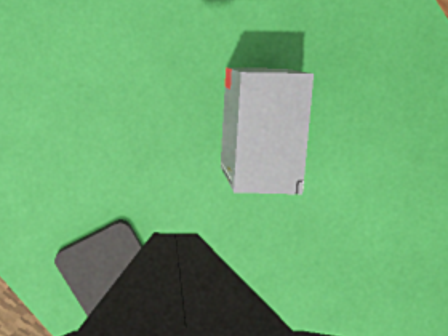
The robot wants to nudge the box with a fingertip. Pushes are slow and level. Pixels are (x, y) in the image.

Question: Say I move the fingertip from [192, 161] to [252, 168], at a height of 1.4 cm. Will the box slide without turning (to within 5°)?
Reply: No.
